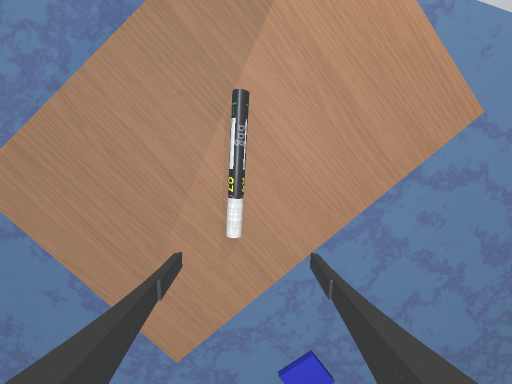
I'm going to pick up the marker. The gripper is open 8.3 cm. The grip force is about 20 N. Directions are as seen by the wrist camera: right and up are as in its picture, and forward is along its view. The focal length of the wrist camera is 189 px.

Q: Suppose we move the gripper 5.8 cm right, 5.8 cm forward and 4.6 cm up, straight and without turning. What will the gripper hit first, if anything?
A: Nothing
